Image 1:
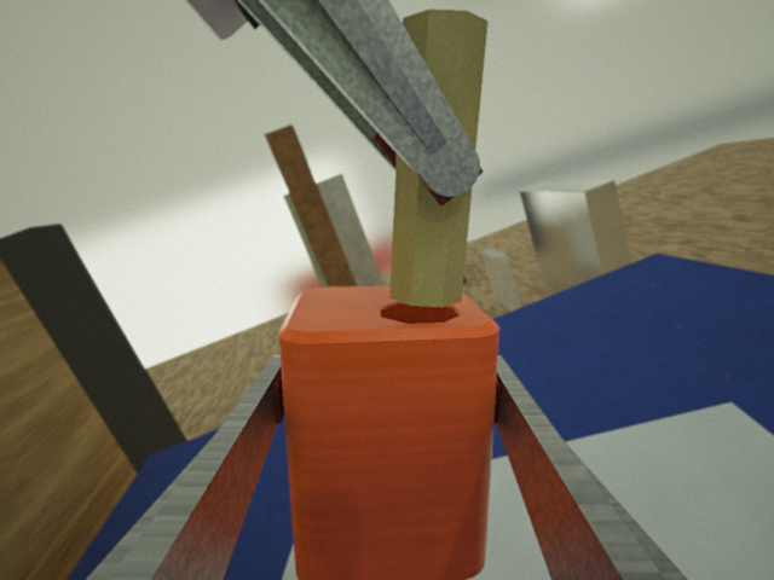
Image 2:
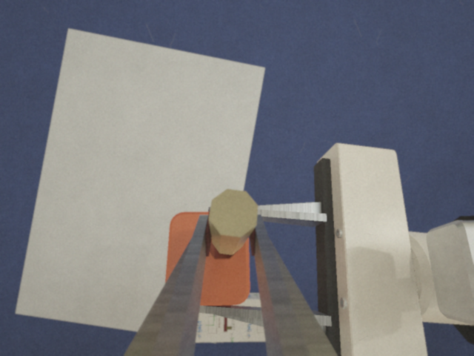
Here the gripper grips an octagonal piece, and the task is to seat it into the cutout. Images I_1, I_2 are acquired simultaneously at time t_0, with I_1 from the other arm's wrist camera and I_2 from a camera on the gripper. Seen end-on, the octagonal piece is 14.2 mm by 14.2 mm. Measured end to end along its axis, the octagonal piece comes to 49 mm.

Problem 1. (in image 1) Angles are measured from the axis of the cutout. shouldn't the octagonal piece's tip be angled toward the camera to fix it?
yes
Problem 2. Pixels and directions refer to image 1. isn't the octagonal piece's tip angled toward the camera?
no
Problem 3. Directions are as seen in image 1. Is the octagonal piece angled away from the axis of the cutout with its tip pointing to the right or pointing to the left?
Left
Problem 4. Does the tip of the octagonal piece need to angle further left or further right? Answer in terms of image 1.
Further right
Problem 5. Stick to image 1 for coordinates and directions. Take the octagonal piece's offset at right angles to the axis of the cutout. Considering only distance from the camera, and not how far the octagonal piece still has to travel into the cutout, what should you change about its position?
Move it farther from the camera
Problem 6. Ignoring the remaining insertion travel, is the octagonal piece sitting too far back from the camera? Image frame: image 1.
No.
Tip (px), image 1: [424, 295]
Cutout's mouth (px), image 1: [418, 310]
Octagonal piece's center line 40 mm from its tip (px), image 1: [439, 80]
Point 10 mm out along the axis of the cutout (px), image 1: [419, 264]
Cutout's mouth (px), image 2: [222, 241]
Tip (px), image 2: [228, 238]
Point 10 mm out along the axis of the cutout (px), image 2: [222, 238]
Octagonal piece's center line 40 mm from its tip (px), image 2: [232, 218]
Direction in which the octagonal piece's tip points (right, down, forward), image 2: [-0.07, 0.38, 0.92]
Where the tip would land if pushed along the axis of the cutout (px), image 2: [228, 239]
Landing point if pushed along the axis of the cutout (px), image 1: [424, 314]
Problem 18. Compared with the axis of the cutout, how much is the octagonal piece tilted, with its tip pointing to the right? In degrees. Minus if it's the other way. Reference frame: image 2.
-3
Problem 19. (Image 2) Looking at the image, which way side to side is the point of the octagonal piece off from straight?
Left
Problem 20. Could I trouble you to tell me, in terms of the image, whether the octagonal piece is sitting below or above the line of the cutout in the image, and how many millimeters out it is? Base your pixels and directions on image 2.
Above, 0.8 mm
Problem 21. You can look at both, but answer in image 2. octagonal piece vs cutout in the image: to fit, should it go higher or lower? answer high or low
low
